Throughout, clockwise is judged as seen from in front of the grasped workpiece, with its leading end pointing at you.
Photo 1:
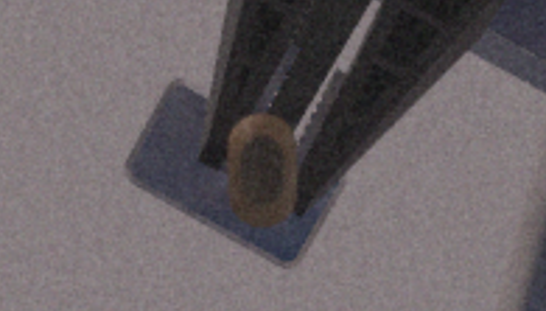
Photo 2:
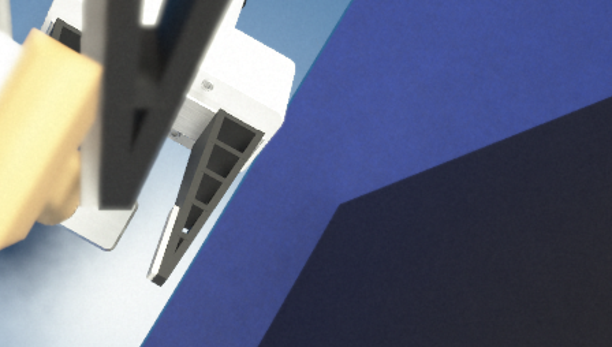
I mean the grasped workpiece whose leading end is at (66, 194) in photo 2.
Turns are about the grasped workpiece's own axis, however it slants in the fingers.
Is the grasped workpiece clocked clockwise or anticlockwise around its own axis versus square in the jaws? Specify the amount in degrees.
30° anticlockwise

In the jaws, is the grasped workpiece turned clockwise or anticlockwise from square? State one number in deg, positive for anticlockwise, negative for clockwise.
30
